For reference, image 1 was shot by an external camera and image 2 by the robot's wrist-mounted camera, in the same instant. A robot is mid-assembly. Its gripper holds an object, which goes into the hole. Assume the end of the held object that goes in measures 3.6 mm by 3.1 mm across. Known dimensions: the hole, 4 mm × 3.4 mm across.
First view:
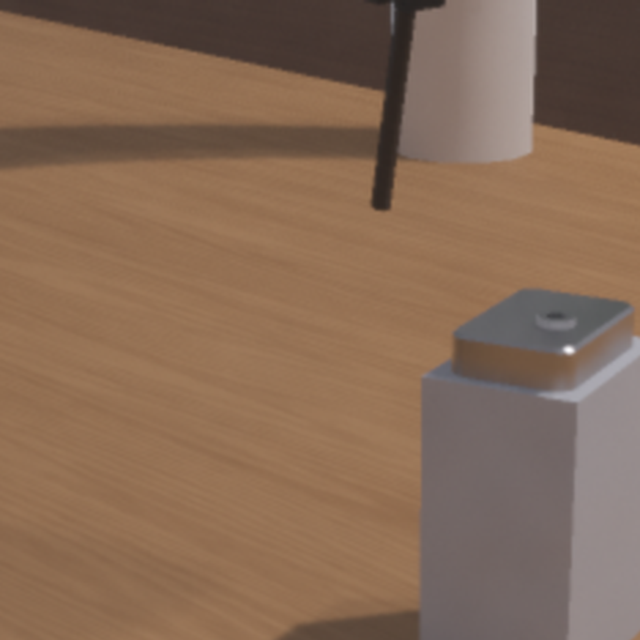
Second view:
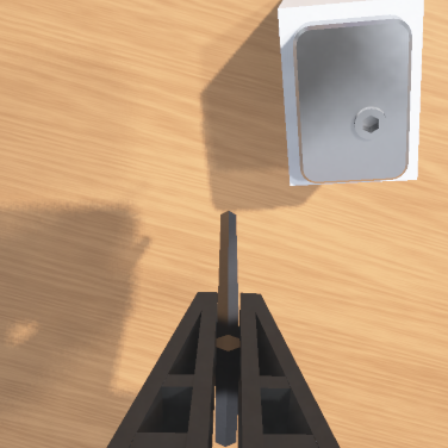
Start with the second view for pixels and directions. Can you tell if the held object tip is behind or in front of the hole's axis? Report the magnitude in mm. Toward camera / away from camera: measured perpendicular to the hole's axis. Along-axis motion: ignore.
Behind, 16.0 mm
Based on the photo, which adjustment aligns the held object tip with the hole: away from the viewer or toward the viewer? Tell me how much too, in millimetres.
Toward, 16.0 mm
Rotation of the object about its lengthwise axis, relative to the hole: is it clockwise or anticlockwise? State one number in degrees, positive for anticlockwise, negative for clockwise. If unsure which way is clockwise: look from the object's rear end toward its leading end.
-8
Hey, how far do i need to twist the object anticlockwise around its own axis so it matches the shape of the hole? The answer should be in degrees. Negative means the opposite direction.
8
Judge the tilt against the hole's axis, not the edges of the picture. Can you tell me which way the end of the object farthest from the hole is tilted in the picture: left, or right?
Right
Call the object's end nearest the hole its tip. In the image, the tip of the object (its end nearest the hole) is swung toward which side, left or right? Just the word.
left
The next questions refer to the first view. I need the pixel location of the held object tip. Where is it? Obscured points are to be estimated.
(380, 208)
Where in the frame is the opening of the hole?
(556, 316)
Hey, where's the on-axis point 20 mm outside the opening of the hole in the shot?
(560, 206)
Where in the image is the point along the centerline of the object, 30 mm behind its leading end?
(401, 39)
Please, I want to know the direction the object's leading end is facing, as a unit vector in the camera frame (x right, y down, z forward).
[-0.14, 0.86, 0.49]
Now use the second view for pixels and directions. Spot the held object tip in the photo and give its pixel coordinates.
(228, 218)
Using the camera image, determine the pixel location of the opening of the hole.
(370, 124)
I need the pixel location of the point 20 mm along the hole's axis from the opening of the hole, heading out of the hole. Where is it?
(378, 155)
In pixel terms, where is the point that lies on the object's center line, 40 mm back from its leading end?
(227, 336)
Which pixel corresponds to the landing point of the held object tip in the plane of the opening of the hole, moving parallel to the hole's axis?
(239, 183)
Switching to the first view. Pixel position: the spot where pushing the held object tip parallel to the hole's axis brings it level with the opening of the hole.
(380, 310)
